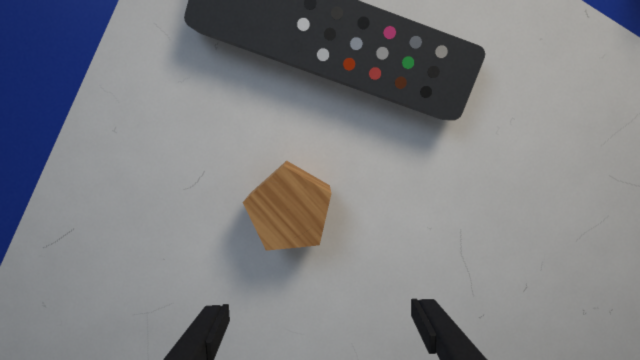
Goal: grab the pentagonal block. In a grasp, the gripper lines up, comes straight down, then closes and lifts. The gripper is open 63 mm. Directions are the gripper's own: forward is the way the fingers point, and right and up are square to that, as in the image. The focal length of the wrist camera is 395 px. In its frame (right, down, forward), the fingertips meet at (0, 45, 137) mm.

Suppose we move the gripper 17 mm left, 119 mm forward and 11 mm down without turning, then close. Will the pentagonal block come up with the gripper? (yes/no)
yes

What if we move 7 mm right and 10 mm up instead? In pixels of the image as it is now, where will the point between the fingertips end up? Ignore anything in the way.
(338, 281)

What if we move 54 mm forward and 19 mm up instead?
(317, 215)

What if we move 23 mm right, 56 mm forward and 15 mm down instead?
(366, 280)

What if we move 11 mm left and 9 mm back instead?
(286, 323)
